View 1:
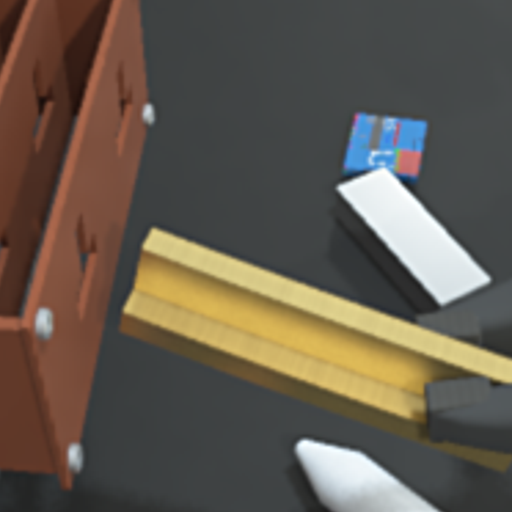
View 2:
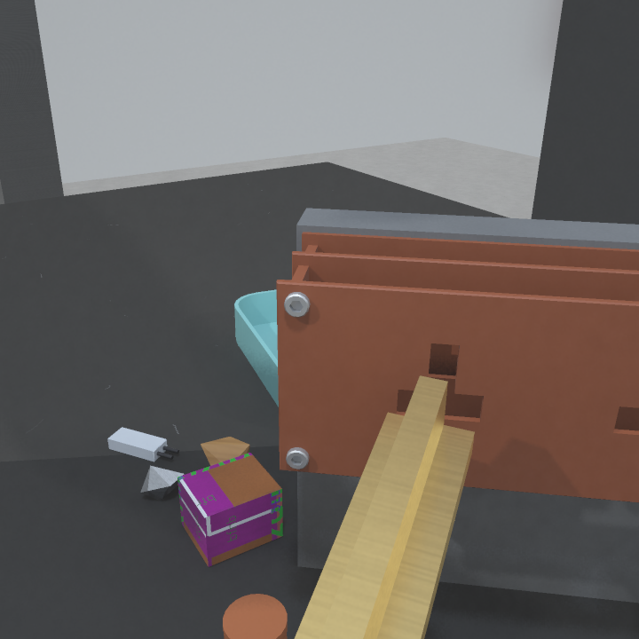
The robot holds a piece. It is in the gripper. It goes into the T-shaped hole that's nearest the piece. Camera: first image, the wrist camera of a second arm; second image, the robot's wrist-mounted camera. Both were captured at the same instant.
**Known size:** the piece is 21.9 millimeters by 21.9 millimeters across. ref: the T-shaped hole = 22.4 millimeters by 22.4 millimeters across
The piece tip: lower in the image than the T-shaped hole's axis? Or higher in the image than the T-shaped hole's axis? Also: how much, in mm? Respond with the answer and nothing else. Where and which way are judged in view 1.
lower, 2.4 mm
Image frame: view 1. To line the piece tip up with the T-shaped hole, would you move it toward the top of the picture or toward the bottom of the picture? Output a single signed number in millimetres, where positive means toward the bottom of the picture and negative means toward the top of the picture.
-2.4
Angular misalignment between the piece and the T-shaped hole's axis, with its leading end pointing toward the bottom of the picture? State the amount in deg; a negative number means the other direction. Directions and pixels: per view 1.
-18
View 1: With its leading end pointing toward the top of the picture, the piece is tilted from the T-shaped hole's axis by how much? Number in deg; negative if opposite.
18
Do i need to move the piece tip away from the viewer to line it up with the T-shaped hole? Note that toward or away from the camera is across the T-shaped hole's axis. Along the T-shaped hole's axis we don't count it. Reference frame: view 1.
yes
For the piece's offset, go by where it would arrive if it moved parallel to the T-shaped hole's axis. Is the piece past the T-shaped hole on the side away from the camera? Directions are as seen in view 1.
No
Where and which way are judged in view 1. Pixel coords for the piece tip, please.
(141, 269)
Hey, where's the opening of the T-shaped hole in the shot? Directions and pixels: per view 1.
(83, 255)
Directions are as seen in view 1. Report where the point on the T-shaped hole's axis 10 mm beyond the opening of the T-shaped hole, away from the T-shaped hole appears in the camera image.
(125, 257)
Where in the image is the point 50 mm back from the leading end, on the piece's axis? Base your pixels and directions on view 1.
(344, 345)
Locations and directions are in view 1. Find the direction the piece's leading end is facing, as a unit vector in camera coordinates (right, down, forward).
[-0.94, -0.34, 0.02]
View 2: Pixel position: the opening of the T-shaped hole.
(441, 382)
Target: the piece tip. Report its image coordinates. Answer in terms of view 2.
(431, 412)
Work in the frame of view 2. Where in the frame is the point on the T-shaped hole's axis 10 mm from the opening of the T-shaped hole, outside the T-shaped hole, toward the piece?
(442, 402)
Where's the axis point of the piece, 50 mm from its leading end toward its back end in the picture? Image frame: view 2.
(370, 589)
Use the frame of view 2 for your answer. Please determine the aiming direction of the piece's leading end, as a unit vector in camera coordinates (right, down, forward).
[0.34, -0.57, 0.75]
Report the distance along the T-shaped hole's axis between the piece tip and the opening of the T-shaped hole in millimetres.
14.2 mm
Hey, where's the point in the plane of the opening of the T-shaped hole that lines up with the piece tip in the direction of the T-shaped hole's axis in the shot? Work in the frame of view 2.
(430, 383)
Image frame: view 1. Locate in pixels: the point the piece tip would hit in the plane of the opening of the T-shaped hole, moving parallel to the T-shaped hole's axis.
(82, 265)
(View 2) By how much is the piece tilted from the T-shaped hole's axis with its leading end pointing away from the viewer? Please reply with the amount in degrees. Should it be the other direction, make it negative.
-11
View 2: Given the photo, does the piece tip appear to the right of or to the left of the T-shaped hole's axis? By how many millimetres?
left, 2.9 mm
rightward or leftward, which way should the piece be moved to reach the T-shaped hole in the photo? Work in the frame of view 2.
rightward
